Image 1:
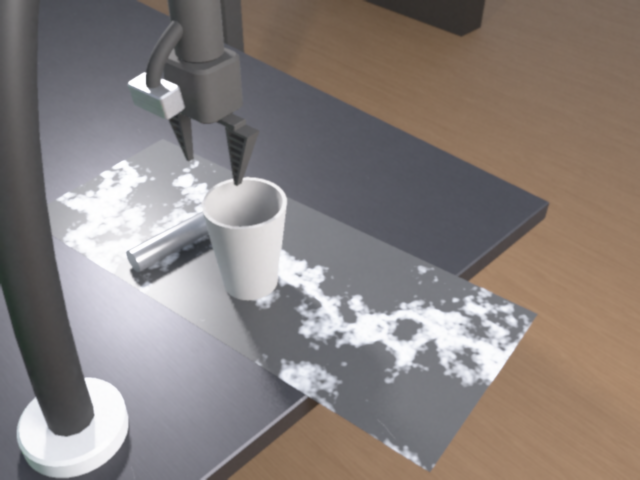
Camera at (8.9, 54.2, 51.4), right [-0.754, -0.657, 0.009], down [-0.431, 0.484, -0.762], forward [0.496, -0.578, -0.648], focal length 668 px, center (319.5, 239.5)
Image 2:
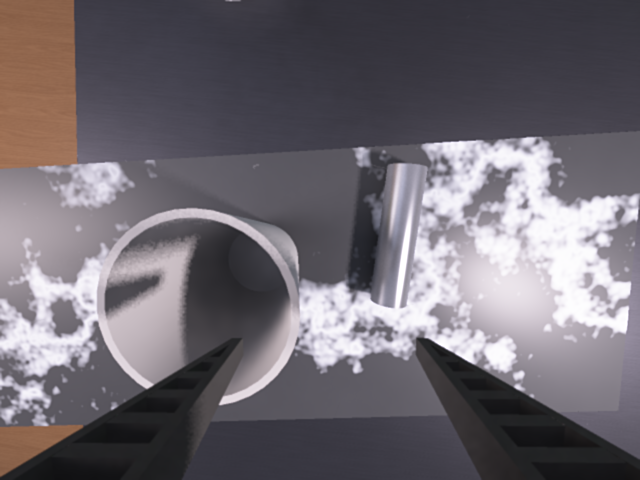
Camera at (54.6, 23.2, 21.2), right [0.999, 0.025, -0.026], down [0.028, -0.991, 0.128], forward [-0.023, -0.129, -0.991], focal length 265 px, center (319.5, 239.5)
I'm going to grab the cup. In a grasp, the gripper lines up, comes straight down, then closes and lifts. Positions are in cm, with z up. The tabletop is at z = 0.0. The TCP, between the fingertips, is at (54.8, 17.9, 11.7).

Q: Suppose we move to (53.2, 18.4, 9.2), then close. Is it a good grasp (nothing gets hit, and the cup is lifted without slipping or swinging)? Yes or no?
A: Yes

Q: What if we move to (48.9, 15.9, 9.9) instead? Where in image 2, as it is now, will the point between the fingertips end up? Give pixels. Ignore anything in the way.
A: (200, 361)

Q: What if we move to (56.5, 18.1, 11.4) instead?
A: (372, 340)

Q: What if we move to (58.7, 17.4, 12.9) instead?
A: (447, 385)

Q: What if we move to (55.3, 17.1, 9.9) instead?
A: (339, 342)

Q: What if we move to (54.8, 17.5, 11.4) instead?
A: (328, 350)

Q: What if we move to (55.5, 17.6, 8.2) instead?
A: (343, 317)

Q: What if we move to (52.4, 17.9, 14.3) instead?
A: (245, 391)
